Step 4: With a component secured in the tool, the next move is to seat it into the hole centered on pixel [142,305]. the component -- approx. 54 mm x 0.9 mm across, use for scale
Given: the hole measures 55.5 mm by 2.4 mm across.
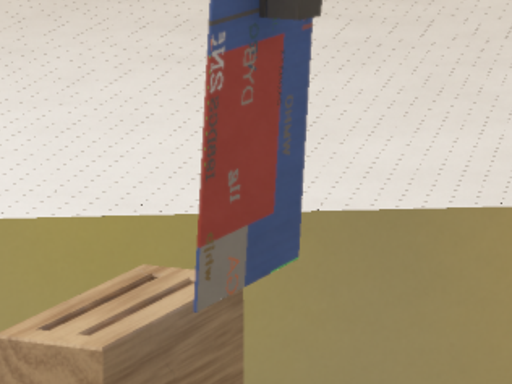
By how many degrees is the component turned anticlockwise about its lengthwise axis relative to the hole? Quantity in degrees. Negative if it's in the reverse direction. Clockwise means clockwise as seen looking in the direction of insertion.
-0.8
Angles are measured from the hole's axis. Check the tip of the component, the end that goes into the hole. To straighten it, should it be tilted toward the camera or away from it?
Toward the camera
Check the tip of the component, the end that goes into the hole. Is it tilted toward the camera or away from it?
Away from it
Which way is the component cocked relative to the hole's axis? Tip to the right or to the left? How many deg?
3.4° left
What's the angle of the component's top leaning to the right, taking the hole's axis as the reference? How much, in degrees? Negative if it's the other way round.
+3.4
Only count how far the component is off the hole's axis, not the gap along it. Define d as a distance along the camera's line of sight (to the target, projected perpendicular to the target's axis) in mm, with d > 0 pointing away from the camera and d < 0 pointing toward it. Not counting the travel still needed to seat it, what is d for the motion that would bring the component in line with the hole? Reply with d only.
12.3
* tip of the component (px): (248, 284)
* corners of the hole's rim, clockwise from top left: (79, 333), (190, 278), (198, 278), (88, 334)
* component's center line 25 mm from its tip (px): (254, 184)
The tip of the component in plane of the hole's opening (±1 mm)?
no
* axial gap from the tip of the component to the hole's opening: 7.8 mm
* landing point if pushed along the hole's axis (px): (248, 315)
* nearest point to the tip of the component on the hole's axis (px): (141, 274)
